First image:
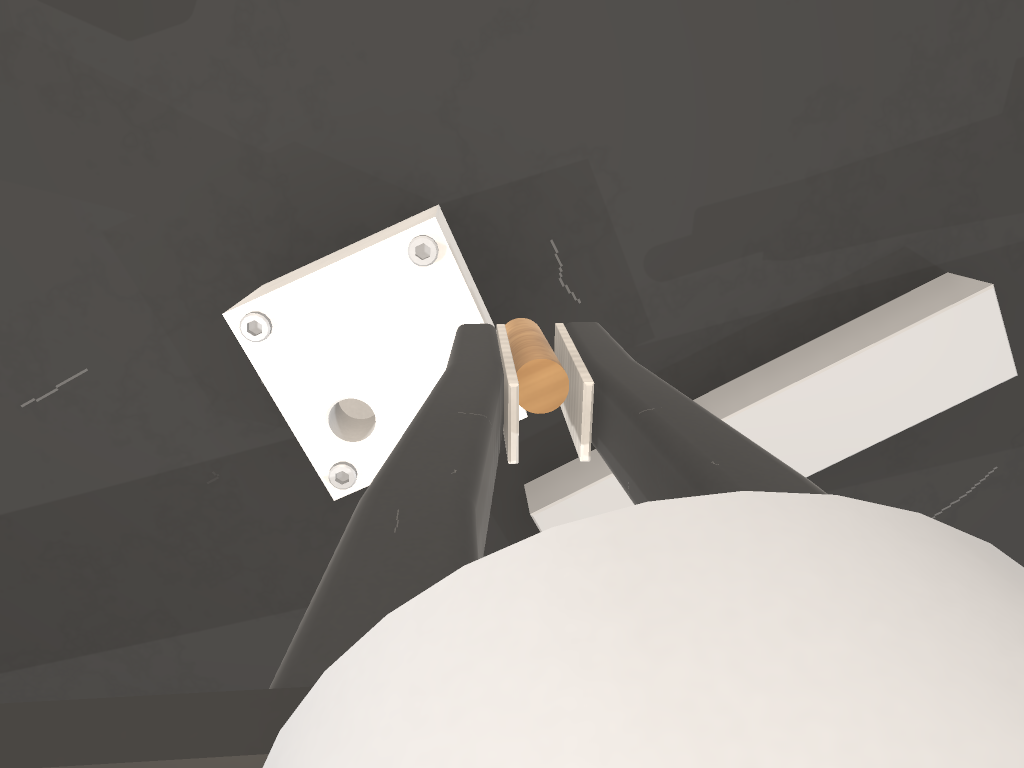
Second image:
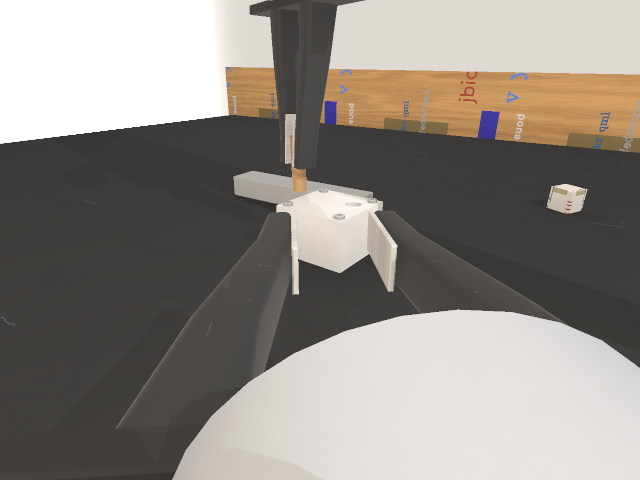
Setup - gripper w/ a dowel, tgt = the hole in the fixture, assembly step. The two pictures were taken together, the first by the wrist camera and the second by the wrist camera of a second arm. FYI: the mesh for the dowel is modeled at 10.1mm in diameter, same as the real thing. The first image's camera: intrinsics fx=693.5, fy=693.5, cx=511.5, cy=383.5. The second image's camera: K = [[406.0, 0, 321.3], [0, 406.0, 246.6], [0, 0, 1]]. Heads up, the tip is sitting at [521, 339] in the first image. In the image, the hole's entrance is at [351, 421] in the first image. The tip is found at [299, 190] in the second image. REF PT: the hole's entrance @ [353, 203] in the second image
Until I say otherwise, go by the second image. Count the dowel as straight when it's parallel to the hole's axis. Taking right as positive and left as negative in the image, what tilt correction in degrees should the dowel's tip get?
-2.5°

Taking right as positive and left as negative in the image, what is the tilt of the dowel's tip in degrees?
2.5°

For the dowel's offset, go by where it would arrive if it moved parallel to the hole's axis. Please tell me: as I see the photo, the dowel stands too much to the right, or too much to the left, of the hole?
Too much to the left

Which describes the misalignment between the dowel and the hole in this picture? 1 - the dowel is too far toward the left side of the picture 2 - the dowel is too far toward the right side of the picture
1

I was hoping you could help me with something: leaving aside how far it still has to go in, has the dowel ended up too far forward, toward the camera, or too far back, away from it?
back

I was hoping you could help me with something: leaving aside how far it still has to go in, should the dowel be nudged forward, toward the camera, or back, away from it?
forward

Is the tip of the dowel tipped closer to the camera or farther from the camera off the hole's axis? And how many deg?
1.5 deg farther
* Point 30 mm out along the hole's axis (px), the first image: [330, 478]
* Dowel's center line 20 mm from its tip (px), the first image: [529, 360]
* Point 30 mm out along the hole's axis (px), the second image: [355, 159]
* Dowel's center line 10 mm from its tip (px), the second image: [299, 176]
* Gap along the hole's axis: 2 mm
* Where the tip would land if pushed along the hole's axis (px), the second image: [299, 192]
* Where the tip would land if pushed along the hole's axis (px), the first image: [520, 337]
